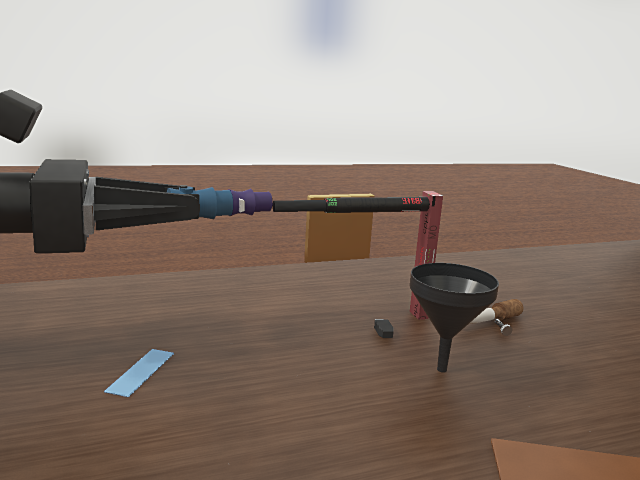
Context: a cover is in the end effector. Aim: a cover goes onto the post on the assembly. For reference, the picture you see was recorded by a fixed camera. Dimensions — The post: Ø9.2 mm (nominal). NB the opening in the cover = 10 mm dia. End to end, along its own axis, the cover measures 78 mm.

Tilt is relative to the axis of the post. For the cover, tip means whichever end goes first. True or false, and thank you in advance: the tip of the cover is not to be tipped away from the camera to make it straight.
True
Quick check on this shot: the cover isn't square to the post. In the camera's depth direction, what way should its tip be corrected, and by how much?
Toward the camera, 9°
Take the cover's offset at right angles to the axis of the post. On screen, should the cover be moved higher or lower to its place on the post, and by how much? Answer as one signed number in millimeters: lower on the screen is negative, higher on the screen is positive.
-3.8 mm
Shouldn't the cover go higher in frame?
No
